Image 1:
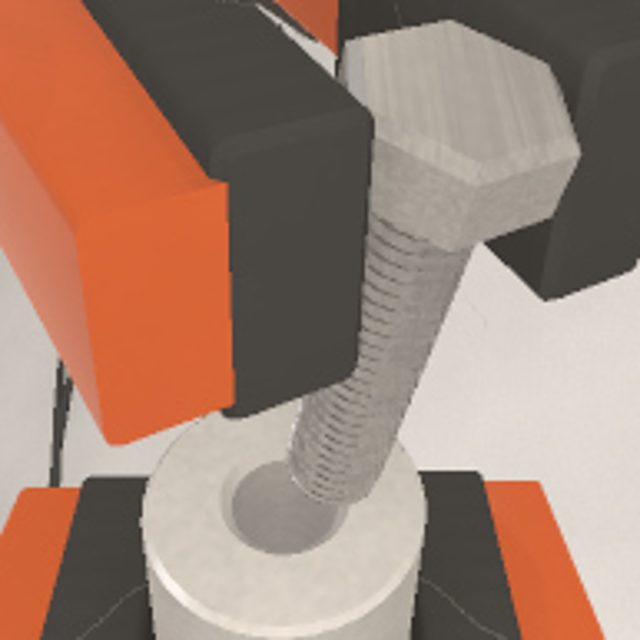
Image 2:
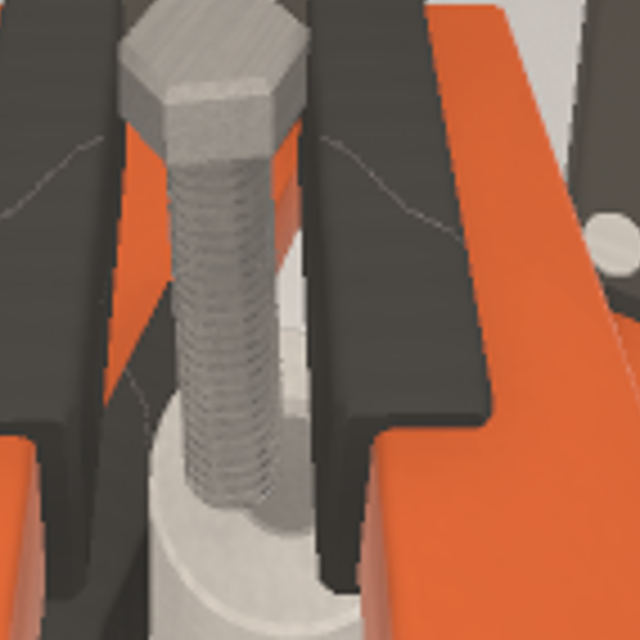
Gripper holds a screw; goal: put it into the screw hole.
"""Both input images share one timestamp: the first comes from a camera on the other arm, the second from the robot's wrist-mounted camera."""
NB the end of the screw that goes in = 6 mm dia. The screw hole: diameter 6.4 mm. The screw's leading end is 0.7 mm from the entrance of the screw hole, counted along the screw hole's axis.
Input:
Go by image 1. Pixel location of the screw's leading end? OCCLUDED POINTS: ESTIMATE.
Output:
x=333, y=462

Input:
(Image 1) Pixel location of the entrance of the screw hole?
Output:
x=285, y=496

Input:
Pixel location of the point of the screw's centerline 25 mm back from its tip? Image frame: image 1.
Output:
x=436, y=161

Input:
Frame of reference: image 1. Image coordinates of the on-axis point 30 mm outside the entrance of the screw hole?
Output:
x=290, y=38

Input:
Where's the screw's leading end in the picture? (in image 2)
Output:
x=234, y=465

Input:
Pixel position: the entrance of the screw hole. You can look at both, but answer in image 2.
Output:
x=290, y=464

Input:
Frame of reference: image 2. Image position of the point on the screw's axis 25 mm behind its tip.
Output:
x=215, y=100

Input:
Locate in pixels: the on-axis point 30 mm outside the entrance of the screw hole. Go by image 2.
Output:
x=315, y=105

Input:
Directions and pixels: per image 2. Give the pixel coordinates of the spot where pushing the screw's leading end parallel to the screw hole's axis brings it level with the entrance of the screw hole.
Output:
x=234, y=472

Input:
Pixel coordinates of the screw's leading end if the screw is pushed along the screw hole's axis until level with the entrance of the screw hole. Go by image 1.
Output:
x=332, y=470

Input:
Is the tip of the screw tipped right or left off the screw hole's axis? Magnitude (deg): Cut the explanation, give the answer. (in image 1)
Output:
left, 8°

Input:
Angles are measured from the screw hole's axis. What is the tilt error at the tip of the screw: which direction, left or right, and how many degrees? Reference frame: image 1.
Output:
Left, 8°

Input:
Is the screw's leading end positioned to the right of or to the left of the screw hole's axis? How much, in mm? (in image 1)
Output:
right, 2.8 mm

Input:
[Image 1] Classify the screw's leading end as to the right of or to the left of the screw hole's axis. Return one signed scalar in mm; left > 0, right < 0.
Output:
-2.8

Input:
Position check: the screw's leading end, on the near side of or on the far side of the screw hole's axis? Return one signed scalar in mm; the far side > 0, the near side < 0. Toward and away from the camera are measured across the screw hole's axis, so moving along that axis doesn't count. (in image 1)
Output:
1.9

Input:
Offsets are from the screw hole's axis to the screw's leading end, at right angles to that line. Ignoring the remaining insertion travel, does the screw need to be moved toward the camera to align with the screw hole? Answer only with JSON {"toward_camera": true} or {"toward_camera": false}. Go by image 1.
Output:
{"toward_camera": true}

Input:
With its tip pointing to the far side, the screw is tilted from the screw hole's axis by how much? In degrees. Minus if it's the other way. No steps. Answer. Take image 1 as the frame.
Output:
8

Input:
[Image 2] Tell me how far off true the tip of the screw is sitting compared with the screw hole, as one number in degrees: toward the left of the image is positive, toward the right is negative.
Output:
-4°

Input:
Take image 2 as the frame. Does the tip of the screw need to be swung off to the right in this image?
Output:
No.
